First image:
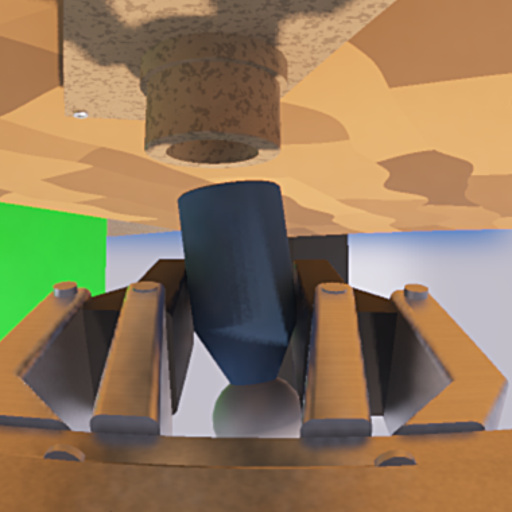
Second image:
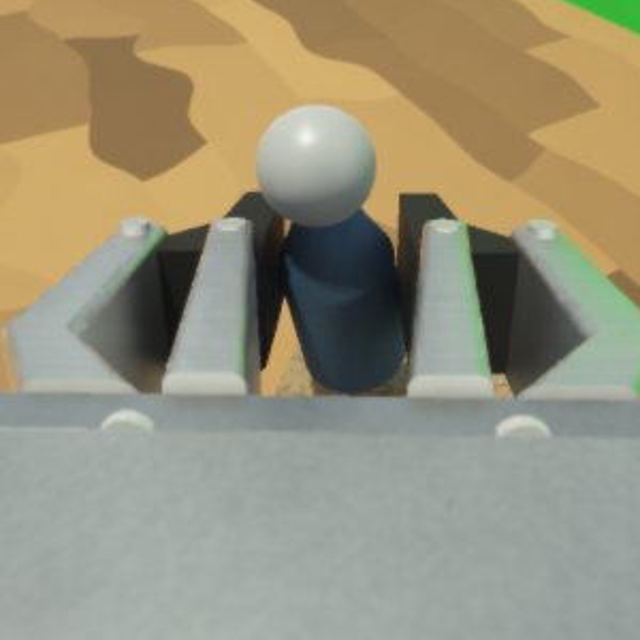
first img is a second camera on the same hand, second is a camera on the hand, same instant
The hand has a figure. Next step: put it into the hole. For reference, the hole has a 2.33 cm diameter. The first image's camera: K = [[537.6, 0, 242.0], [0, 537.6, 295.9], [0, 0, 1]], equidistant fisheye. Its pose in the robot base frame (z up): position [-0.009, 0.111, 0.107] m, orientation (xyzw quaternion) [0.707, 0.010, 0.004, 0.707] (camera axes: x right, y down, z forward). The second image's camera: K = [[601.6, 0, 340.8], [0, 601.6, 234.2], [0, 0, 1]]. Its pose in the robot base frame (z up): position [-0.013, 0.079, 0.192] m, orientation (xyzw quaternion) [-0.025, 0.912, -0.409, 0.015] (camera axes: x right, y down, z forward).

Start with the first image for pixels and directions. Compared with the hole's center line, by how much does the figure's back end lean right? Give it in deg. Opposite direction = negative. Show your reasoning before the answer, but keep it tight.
Leading end at [228, 192]
50 mm back along its center line: [258, 419]
If it were straight, that would be at [227, 421]
The difference has a component of 31.5 px right
At about 4.58 px/mm, that's 31.5 / 4.58 = 6.9 mm
Its back end leans asin(6.9 / 50) = 8° that way, so its leading end points left
Final answer: 8
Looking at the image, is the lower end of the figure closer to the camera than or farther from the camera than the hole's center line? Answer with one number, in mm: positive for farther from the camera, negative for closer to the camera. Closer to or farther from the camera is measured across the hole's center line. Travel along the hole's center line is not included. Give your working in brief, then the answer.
The first image: leading end at [228, 192], hole at [212, 152]
The second image: leading end at [354, 350], hole at [374, 333]
Let g be the gap along the axis, d the offset away from the first image's camera, and s the offset to the right in the first image
s ≈ 3.9 mm
In the first image it looks 8.5 mm out along the axis: 0.96 g + 0.26 d = 8.5
In the second image it looks -4.0 mm out along the axis: 0.63 g + 0.78 d + 0.01 s = -4.0
Solving: g = 13.1 mm, d = -15.8 mm
Final answer: -15.8
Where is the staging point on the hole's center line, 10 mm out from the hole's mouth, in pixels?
[211, 191]
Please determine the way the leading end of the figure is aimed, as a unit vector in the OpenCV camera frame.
[-0.13, -0.99, 0.00]
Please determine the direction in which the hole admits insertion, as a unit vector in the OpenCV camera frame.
[0.01, -1.00, 0.00]
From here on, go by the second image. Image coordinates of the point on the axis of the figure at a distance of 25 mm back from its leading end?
[338, 271]
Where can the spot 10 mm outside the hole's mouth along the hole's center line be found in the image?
[375, 307]
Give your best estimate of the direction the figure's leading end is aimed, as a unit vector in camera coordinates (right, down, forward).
[0.14, 0.75, 0.65]
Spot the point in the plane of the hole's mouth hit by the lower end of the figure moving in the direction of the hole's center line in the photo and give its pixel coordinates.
[354, 385]
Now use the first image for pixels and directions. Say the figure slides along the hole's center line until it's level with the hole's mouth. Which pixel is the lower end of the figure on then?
[229, 134]
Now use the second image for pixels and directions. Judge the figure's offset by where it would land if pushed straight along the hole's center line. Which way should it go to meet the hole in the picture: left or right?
Right
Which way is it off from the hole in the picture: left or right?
Left
